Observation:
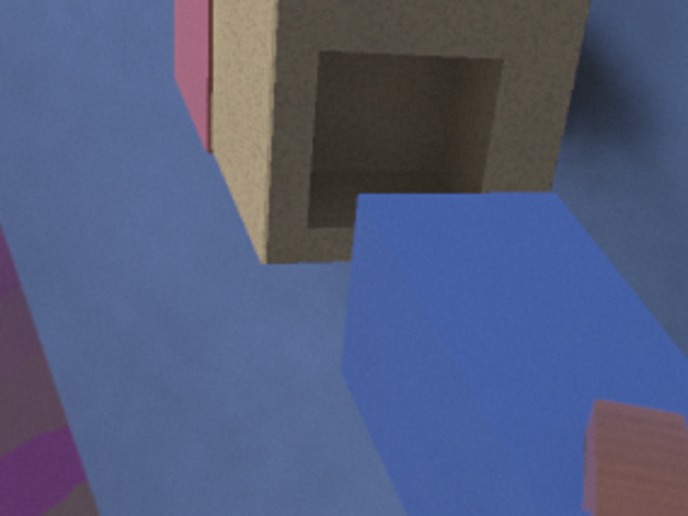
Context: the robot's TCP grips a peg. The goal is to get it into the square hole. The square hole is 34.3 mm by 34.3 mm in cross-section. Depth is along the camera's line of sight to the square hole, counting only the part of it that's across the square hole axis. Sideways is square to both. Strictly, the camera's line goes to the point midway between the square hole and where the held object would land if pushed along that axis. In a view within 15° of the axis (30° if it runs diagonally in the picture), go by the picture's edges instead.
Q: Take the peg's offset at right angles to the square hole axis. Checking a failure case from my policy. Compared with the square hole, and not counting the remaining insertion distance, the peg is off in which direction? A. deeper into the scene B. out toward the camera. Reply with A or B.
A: A
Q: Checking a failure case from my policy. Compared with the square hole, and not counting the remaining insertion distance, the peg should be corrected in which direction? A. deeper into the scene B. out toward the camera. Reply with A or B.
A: B
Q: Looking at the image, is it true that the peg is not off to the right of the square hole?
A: Yes
